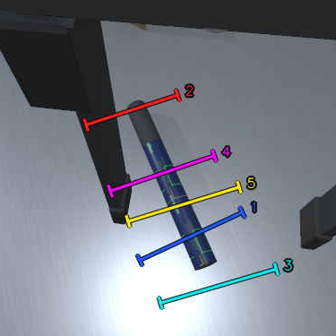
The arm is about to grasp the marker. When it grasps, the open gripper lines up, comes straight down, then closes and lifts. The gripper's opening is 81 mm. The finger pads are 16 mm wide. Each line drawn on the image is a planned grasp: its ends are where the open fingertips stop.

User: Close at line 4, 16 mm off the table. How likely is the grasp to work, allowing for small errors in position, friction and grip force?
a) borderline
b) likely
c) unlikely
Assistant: c
